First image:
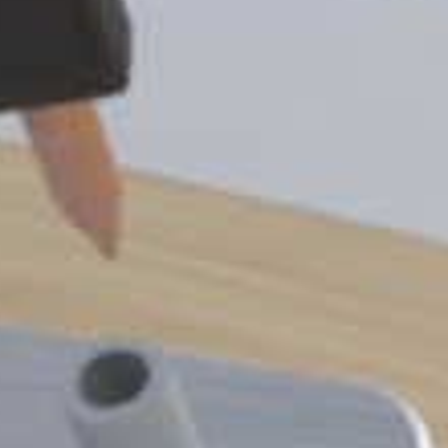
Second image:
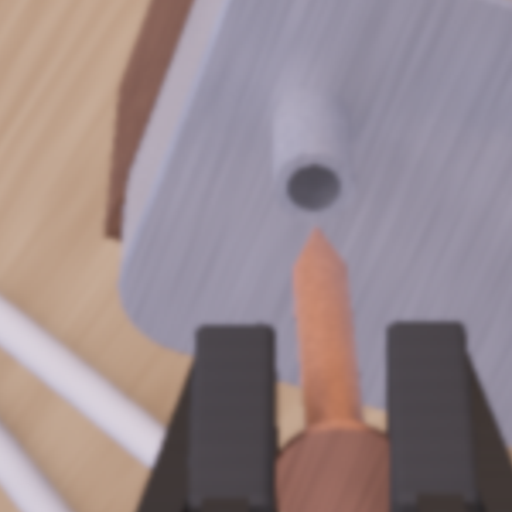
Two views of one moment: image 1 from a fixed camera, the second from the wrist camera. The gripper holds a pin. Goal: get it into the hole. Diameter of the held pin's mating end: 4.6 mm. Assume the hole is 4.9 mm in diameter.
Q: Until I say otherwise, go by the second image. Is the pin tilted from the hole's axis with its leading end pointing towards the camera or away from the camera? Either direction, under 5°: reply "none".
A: none

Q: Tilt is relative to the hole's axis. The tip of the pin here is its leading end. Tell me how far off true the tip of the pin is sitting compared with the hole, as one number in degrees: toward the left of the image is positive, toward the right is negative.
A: 2.0°

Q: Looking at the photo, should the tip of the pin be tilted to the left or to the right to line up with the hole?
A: To the right.

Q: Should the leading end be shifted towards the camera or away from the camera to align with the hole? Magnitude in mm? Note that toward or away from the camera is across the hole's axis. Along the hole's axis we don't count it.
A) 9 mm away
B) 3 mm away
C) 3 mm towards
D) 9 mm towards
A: B

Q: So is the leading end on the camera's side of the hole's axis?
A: Yes
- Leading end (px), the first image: [112, 257]
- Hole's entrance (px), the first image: [112, 378]
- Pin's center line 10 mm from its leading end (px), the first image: [74, 154]
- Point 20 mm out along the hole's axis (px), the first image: [30, 173]
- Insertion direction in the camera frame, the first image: [0.17, 0.63, 0.76]
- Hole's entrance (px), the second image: [313, 187]
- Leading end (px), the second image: [316, 230]
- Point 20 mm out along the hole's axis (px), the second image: [317, 315]
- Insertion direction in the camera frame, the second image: [-0.02, -0.58, 0.81]
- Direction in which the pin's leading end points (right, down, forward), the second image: [-0.06, -0.56, 0.83]
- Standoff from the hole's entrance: 12 mm
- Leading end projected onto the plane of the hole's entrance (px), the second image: [314, 159]
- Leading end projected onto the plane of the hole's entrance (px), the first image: [157, 373]
